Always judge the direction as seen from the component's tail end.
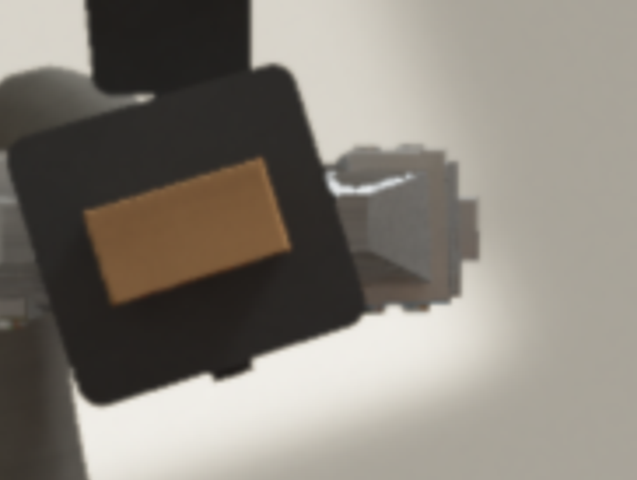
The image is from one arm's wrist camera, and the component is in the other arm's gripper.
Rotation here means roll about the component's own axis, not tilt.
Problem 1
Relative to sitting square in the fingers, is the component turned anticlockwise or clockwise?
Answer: Clockwise
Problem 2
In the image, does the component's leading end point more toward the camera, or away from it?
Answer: Toward
